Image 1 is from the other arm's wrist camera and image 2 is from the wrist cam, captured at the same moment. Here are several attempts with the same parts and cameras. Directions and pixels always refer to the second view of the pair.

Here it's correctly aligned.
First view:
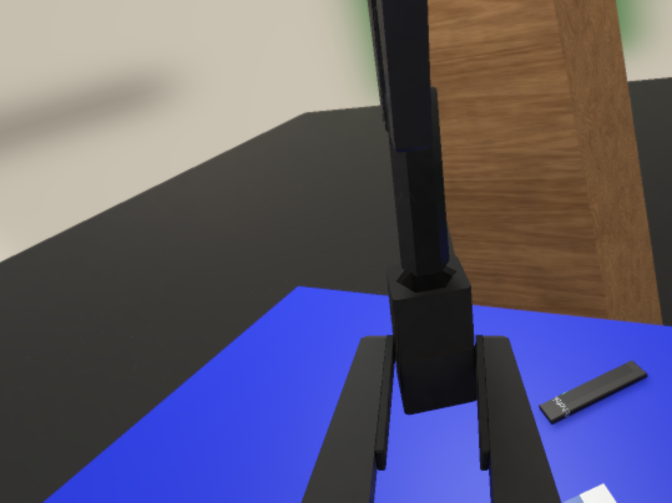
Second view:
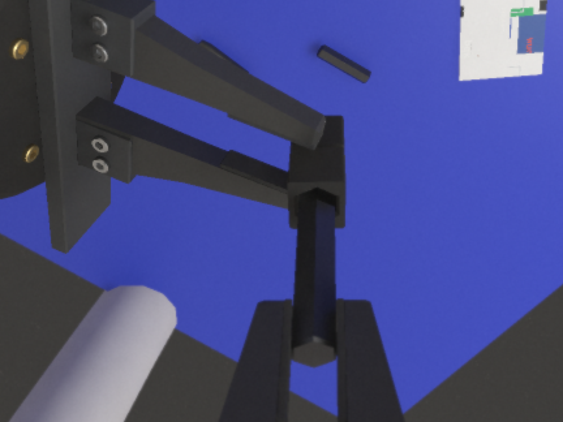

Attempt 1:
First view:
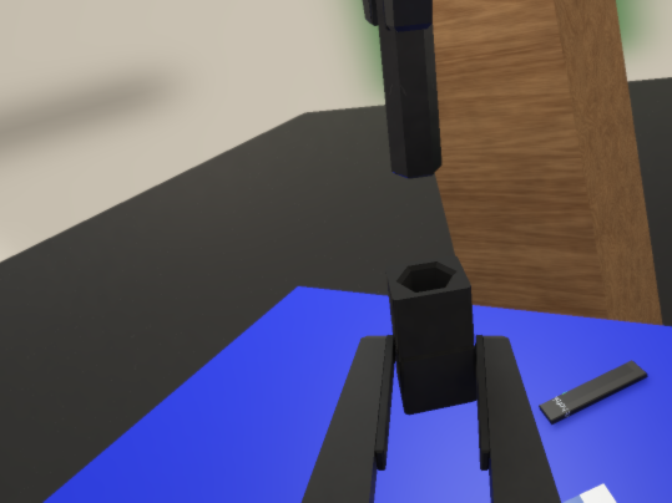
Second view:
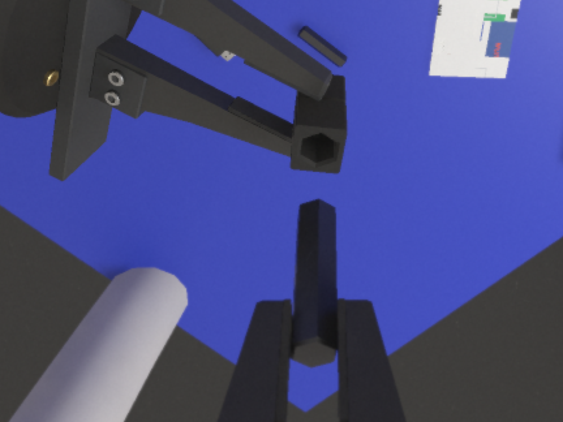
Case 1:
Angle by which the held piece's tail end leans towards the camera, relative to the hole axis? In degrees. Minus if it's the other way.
0

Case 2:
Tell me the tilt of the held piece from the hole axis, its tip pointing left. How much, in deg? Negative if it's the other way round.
0

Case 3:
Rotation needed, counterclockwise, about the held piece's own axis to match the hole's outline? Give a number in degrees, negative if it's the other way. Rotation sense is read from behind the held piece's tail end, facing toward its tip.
0
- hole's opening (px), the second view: (318, 150)
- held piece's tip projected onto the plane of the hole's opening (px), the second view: (317, 149)

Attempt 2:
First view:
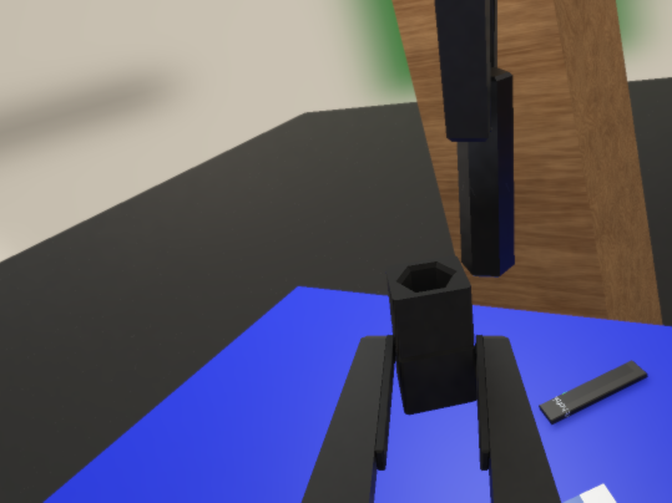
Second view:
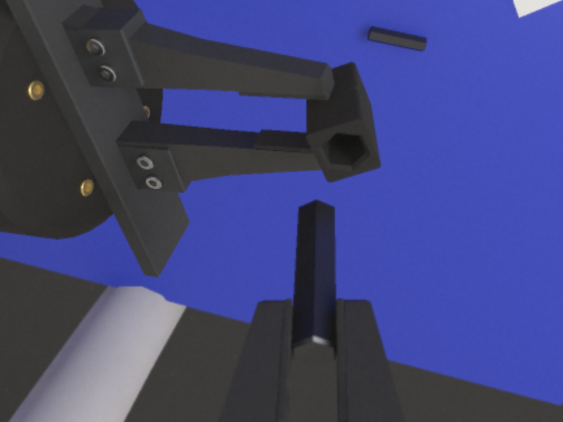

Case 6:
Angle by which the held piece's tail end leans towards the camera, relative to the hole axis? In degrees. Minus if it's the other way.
-2

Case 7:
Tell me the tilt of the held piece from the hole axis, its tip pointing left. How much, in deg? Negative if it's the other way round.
-2

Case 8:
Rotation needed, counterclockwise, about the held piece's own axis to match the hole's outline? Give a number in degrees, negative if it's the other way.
20
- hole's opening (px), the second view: (344, 151)
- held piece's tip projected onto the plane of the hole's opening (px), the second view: (316, 195)

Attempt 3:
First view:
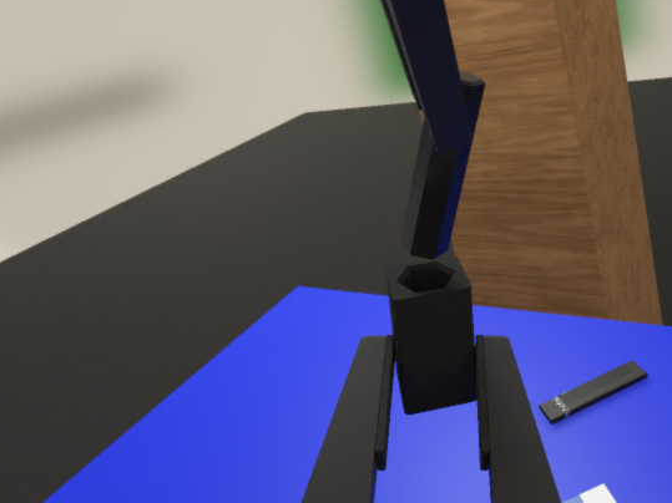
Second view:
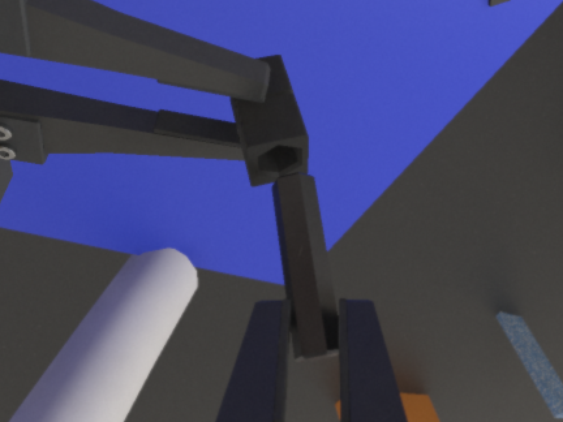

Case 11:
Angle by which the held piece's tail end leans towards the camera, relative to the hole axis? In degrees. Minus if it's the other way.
-13

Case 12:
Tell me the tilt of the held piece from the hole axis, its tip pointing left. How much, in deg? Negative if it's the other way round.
-7

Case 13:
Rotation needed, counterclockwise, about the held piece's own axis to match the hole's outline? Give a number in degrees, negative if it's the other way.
14
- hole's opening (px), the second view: (279, 161)
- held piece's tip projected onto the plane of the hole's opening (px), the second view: (286, 160)

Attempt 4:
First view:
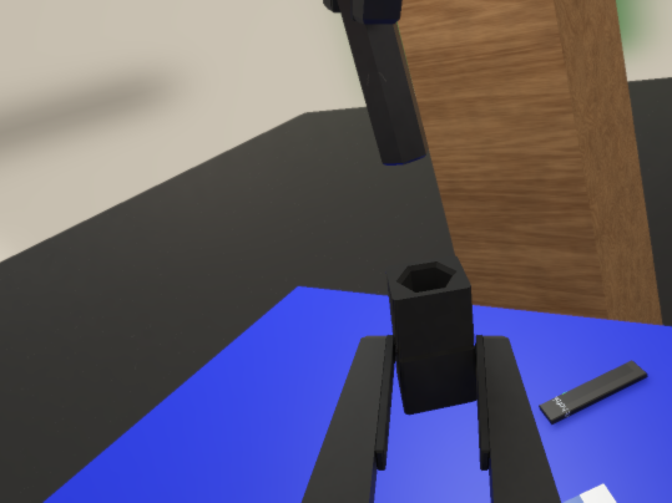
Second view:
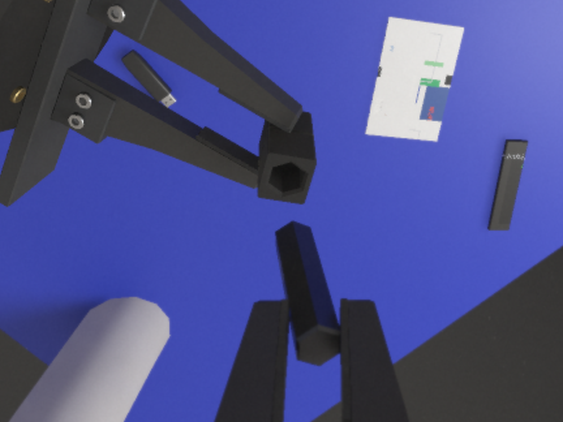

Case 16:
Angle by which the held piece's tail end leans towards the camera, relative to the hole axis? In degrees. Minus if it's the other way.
8

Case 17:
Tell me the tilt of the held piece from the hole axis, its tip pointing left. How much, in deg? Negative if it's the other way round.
6

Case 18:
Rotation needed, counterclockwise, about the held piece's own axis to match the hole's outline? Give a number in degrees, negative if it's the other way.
-15
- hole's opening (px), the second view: (286, 179)
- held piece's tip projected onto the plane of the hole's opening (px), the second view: (290, 174)

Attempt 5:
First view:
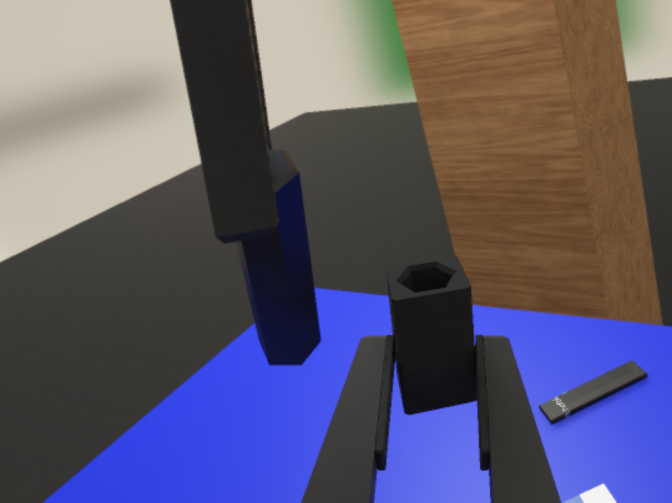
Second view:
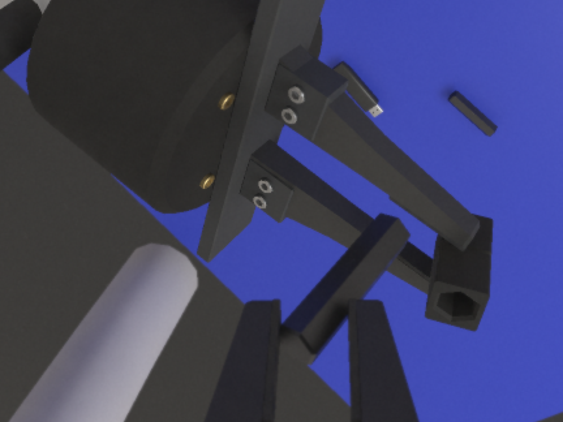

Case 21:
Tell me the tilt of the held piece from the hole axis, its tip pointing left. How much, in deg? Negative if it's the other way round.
-21

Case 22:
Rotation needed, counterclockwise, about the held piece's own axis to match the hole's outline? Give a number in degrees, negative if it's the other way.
10
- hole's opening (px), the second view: (456, 306)
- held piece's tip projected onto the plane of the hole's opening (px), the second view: (395, 218)
